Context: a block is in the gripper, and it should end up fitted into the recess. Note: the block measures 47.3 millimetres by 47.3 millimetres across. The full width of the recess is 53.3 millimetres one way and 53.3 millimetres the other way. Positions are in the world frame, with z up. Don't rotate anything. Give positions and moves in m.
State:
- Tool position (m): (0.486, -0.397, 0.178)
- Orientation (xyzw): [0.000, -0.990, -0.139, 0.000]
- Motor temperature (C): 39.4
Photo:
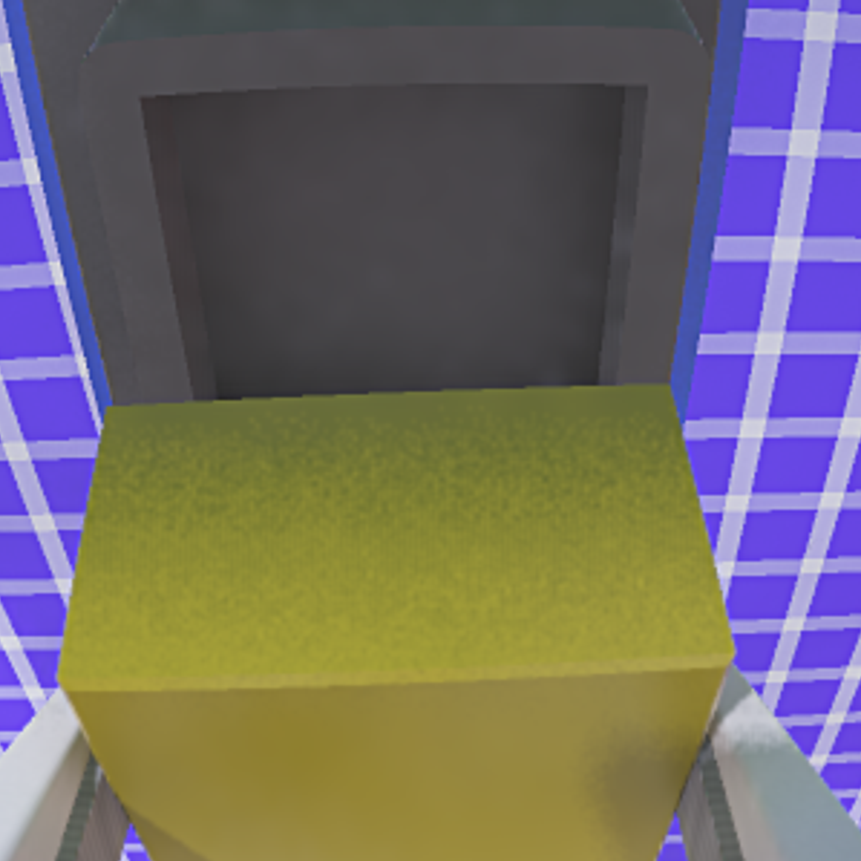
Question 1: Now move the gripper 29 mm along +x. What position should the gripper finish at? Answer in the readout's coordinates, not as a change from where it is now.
(0.515, -0.397, 0.178)
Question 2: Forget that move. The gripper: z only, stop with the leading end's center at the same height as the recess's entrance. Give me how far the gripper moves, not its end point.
(0.000, 0.000, -0.036)
